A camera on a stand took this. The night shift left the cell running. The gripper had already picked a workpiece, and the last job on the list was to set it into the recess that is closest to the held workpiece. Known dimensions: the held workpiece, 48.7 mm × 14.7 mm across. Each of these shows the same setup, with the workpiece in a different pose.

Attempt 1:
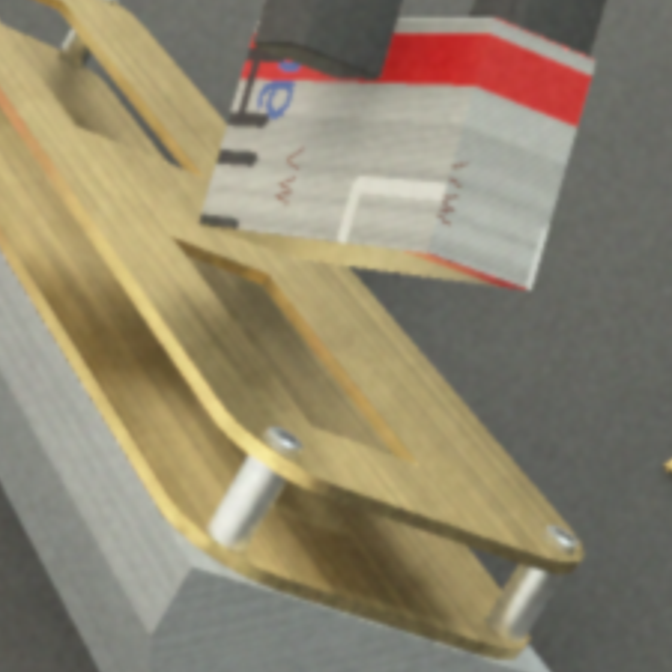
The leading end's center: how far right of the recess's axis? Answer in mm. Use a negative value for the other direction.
1.5

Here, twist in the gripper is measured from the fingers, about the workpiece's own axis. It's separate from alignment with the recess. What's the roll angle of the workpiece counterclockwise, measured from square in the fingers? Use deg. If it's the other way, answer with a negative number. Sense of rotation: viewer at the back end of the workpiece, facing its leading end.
0
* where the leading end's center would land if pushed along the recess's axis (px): [292, 362]
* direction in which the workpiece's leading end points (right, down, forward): [-0.28, 0.96, -0.04]
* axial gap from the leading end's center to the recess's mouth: 15.0 mm

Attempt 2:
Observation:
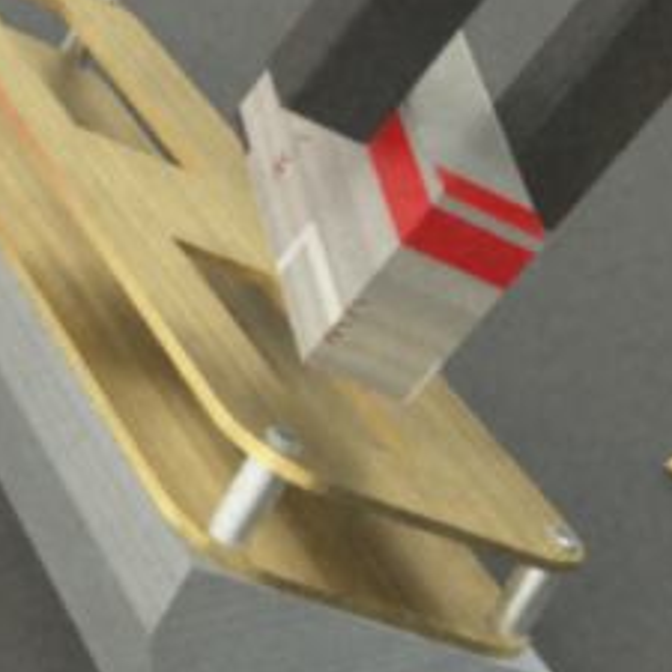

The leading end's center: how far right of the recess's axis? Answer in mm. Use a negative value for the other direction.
-2.7

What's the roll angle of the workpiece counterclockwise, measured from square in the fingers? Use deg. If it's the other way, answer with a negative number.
-1
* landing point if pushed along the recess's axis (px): [271, 328]
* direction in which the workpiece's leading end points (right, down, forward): [-0.53, 0.69, 0.49]
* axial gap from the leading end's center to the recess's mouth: 10.8 mm

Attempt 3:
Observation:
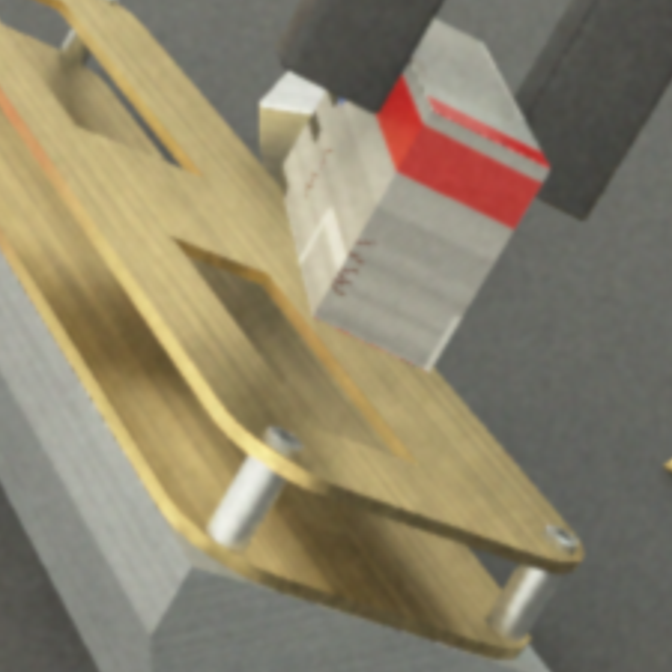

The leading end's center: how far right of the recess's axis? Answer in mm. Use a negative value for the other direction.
1.5

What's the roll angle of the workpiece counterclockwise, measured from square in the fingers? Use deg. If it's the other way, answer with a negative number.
0
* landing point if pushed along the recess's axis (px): [296, 355]
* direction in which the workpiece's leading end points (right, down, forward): [-0.46, 0.83, 0.33]
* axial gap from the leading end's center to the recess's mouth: 12.5 mm

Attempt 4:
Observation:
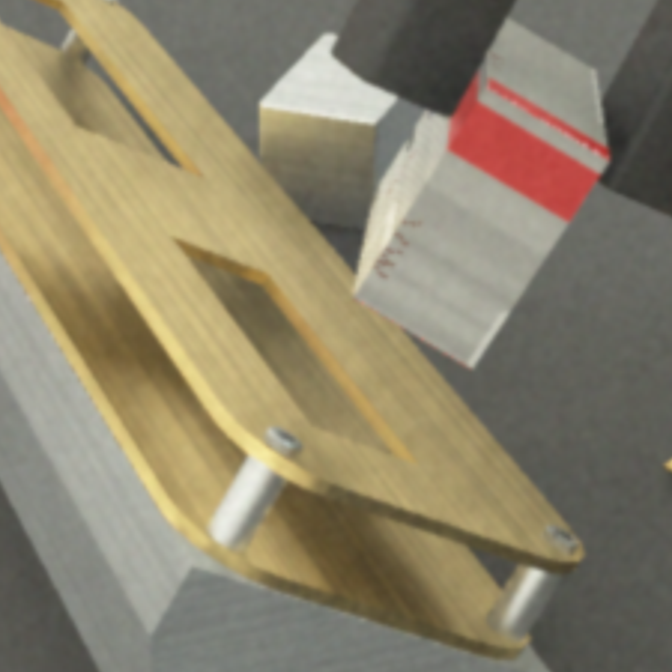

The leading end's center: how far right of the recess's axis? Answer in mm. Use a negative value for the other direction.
9.0

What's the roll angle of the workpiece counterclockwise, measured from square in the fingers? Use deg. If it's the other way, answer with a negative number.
-28
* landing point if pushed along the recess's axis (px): [340, 407]
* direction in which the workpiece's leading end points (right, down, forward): [-0.49, 0.81, 0.31]
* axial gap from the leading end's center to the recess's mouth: 18.3 mm

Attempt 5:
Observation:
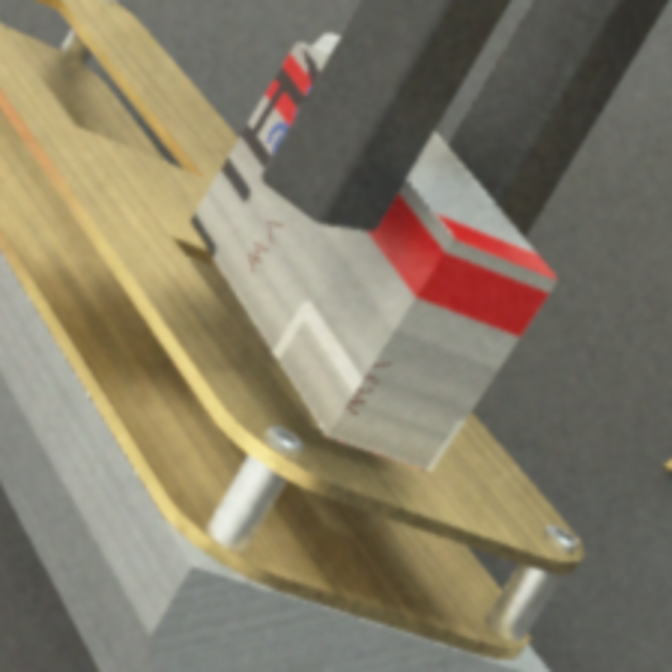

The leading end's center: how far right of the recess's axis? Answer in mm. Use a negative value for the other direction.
1.3

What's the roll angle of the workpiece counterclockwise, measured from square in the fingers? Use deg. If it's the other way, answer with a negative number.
-29
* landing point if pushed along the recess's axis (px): [290, 364]
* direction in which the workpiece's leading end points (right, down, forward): [-0.48, 0.81, 0.35]
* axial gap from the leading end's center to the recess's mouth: 3.3 mm
